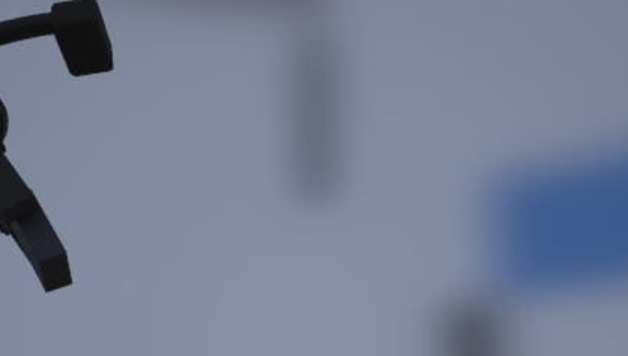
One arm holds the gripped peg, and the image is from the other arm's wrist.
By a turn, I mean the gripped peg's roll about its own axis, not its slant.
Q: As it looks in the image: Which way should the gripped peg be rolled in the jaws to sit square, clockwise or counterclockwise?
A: Counterclockwise
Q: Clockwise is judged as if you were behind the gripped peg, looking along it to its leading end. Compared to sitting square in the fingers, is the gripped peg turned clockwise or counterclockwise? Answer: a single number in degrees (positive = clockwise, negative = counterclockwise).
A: -10
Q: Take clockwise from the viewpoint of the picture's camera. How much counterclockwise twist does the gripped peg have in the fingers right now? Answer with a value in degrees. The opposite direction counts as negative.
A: -10
